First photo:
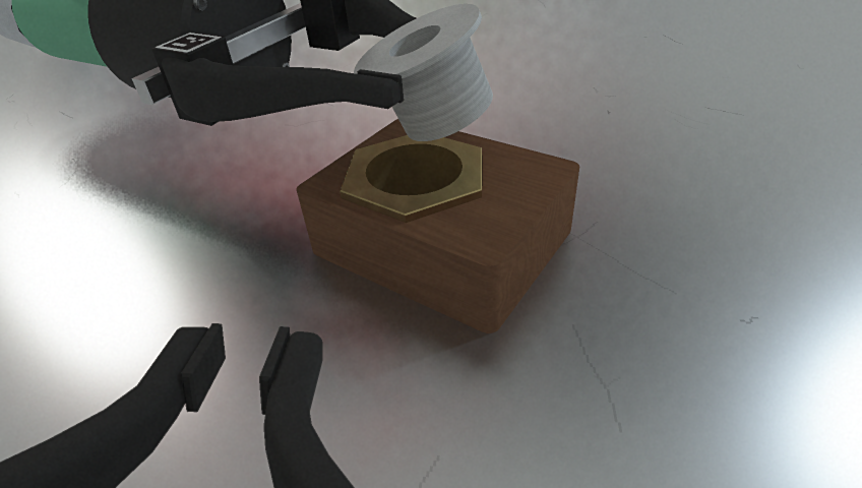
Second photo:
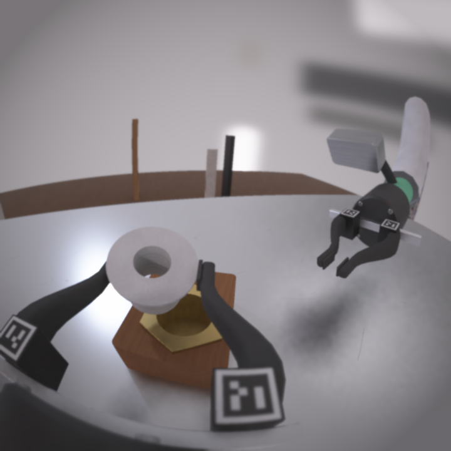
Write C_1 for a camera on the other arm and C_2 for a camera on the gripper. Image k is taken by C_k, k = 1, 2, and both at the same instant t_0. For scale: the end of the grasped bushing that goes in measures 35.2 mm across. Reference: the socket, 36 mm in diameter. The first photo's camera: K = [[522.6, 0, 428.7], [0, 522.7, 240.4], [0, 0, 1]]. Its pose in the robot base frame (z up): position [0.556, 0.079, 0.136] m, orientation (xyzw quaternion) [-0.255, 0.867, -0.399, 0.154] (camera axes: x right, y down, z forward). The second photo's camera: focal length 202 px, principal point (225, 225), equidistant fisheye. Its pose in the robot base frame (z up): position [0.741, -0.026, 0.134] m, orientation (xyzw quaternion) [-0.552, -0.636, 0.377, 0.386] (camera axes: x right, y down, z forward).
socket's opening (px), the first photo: (413, 167)
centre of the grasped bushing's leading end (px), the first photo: (448, 112)
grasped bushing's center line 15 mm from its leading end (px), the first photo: (431, 77)
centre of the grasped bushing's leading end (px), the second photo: (153, 287)
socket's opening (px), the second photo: (184, 313)
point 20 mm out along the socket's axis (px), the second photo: (182, 290)
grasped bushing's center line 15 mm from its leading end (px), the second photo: (152, 275)
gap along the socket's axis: 14.4 mm
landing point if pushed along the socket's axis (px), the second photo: (156, 303)
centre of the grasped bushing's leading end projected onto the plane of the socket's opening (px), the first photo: (450, 146)
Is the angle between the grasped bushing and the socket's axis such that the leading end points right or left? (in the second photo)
left
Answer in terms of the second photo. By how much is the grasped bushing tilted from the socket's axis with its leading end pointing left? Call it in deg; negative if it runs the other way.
4.4
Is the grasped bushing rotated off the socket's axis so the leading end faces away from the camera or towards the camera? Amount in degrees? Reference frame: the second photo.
20.9° away
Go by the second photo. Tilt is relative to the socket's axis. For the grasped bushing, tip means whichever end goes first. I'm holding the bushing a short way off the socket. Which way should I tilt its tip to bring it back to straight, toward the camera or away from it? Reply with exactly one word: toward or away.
toward
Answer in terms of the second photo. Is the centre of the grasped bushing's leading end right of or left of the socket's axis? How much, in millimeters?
16.8 mm left
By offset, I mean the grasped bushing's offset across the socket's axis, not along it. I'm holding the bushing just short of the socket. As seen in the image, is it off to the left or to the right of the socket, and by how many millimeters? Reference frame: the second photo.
To the left, 16.8 mm
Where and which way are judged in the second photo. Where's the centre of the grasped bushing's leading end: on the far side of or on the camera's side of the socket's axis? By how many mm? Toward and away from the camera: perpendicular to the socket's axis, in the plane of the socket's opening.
10.8 mm to the far side
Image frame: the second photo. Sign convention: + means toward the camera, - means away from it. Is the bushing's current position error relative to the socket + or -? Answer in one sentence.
The error is -.
